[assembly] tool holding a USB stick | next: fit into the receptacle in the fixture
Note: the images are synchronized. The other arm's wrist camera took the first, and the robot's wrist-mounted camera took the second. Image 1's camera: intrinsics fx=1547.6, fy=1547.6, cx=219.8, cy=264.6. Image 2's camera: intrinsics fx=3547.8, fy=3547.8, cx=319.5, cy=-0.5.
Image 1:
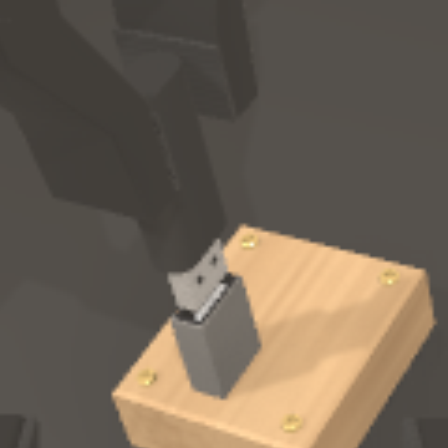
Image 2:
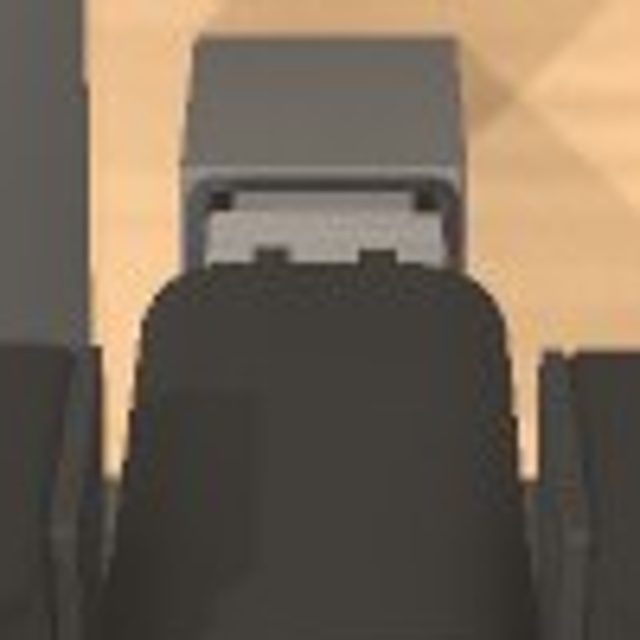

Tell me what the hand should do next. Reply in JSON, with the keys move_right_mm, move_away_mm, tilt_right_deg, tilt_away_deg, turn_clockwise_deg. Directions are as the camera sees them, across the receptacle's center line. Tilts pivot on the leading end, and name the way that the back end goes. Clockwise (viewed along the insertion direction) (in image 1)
{"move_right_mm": -0.1, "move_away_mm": -0.1, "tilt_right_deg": 0, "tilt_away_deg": 0, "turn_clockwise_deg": 0}
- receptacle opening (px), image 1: [205, 296]
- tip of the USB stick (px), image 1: [203, 288]
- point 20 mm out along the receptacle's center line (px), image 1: [182, 219]
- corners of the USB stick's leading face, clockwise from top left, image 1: [209, 265], [229, 270], [197, 312], [177, 307]
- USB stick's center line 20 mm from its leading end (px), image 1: [180, 211]
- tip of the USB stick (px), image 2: [325, 251]
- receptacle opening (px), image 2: [323, 236]
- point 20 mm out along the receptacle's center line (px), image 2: [321, 404]
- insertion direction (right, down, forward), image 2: [0.01, -0.33, 0.94]
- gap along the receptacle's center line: 2 mm
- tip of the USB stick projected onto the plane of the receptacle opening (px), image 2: [325, 236]
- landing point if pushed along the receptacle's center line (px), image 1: [205, 296]
